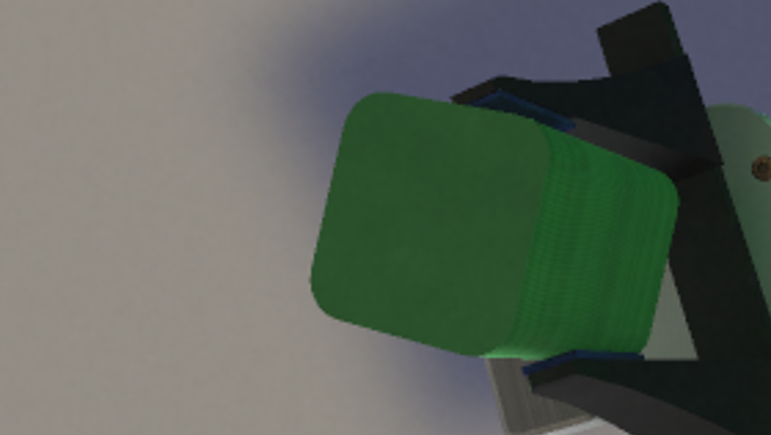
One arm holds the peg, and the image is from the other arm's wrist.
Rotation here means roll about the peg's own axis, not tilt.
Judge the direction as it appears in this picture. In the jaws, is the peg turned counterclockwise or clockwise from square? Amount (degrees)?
Clockwise, 30.7°

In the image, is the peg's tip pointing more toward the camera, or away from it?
Toward
